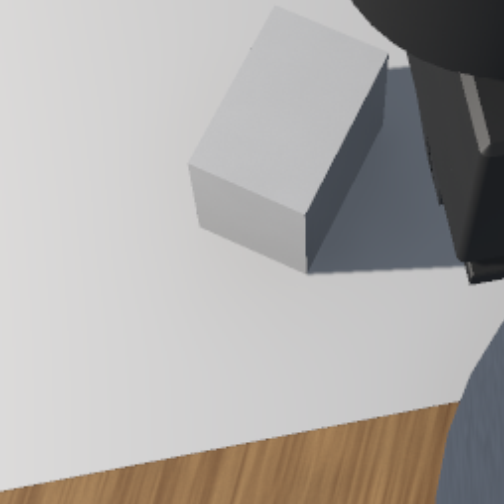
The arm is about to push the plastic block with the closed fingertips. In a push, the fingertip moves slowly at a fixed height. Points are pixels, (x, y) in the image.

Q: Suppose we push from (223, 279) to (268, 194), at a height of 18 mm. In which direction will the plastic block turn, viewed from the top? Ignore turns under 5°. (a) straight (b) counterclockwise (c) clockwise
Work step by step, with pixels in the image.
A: In the image, it goes mostly up.
The center of mass is at (291, 142). Projected to the push's height, it's at (291, 149).
The push's line passes through the center of mass.
Pushing up, through the center of mass, slides it with almost no turn.
Answer: a
